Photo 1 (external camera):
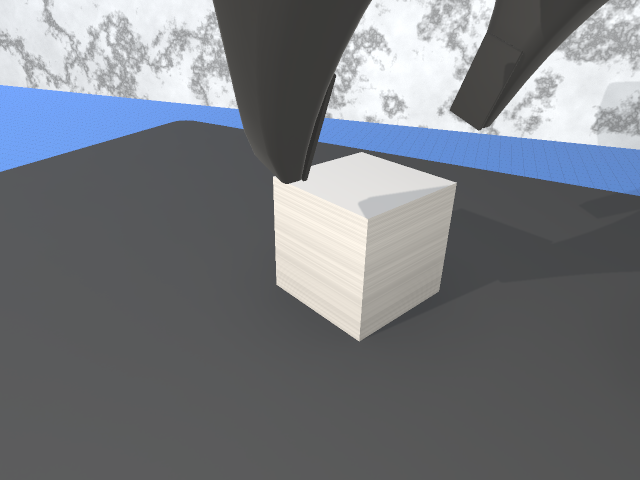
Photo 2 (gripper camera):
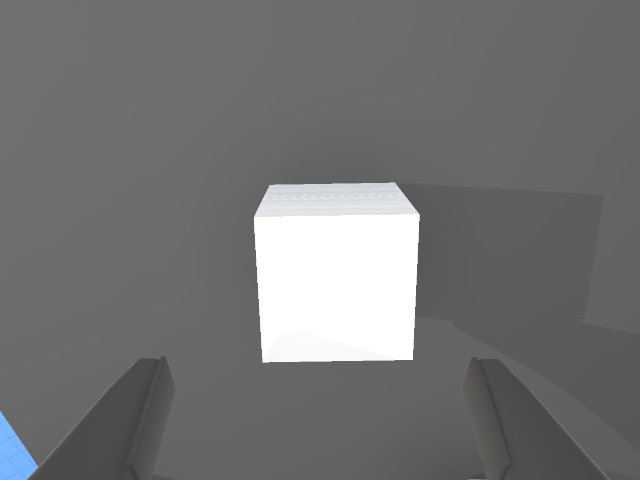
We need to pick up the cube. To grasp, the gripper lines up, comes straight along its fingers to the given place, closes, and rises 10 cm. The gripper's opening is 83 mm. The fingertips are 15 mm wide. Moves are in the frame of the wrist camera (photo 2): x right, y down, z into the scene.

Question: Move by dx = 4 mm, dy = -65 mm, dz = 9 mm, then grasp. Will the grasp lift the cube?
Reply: No

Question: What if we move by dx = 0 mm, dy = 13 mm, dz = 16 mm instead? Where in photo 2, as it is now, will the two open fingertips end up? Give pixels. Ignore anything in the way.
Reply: (186, 400) and (451, 400)

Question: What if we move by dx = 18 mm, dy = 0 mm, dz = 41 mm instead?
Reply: (254, 342) and (481, 342)

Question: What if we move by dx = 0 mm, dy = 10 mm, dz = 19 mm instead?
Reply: (189, 386) and (448, 386)

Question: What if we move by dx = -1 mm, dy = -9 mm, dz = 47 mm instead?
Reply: (207, 314) and (426, 314)

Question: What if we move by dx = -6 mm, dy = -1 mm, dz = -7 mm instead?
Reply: (140, 375) and (450, 375)
